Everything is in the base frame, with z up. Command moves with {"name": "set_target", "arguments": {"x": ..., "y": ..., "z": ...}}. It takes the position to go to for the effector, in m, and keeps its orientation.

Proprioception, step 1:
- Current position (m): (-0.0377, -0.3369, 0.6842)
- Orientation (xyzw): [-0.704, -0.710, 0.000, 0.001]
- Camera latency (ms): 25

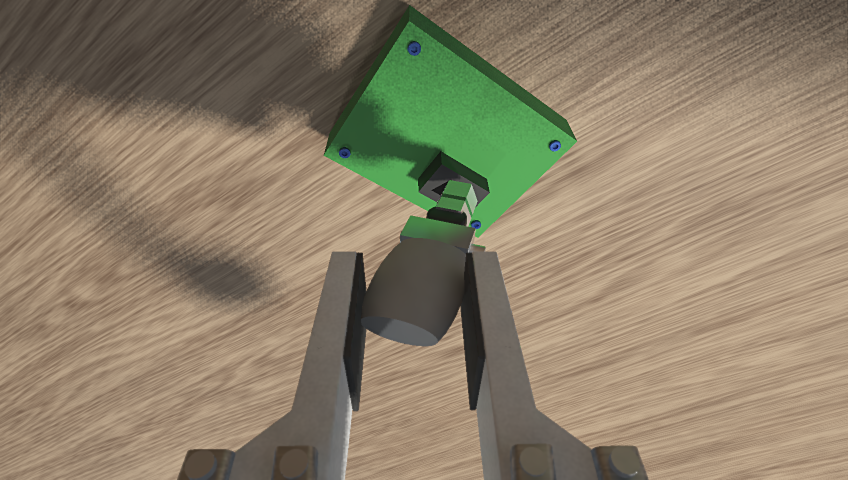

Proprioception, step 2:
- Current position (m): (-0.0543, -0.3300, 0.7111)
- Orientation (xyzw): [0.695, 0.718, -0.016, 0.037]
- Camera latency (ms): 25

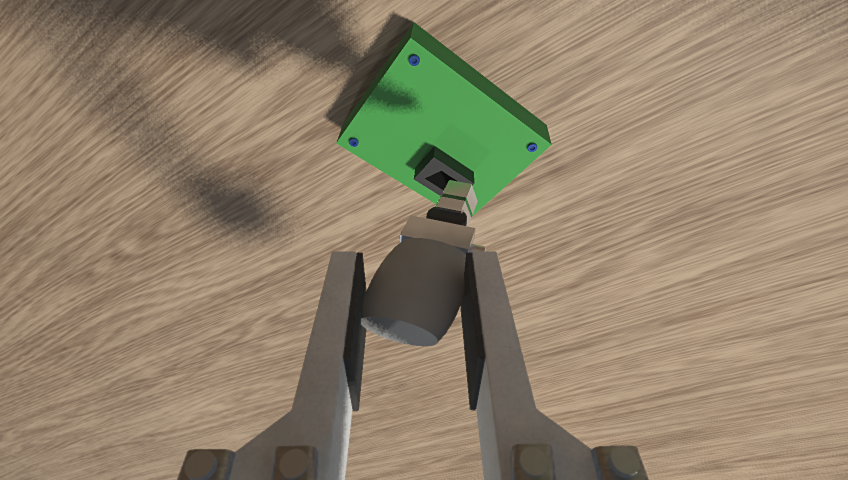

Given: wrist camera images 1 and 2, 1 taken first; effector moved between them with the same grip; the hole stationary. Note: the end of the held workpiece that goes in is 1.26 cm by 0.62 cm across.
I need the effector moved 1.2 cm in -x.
{"name": "set_target", "arguments": {"x": -0.0663, "y": -0.3300, "z": 0.7111}}

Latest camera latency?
25 ms

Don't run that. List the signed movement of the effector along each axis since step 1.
(-0.0166, 0.0069, 0.0269)
